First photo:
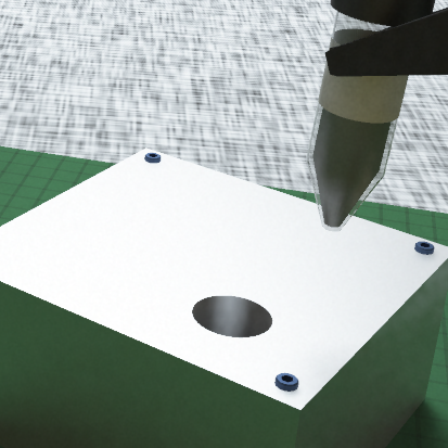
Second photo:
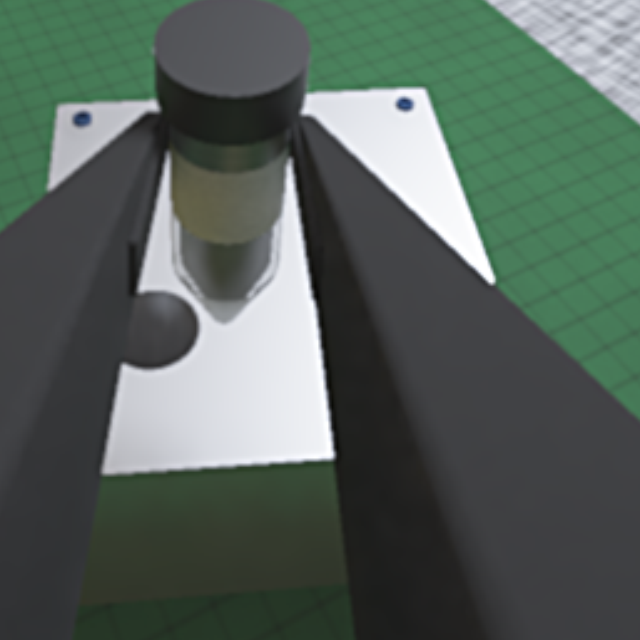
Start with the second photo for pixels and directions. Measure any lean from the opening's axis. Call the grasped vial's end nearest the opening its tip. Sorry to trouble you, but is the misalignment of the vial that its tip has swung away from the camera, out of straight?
Yes
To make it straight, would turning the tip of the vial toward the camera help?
Yes
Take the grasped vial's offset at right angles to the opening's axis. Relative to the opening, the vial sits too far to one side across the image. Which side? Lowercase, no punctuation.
right
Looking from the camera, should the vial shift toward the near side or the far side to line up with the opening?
Far side
